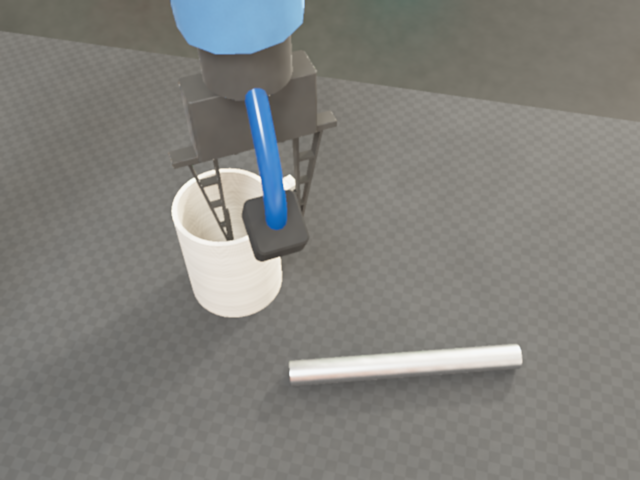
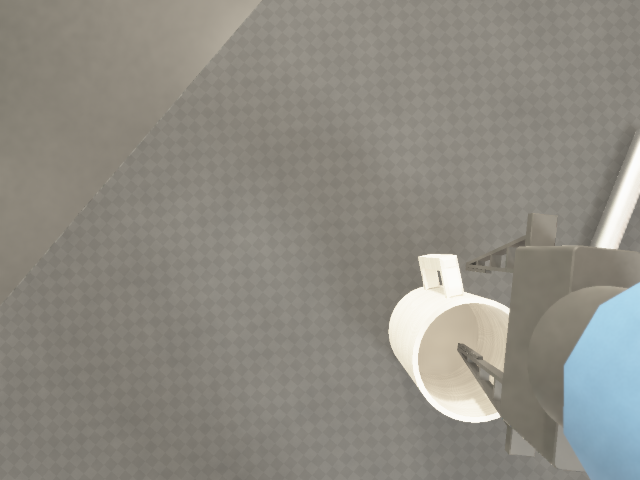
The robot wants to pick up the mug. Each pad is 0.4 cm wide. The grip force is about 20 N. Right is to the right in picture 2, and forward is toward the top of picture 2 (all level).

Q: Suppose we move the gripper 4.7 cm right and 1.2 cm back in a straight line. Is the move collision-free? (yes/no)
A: no
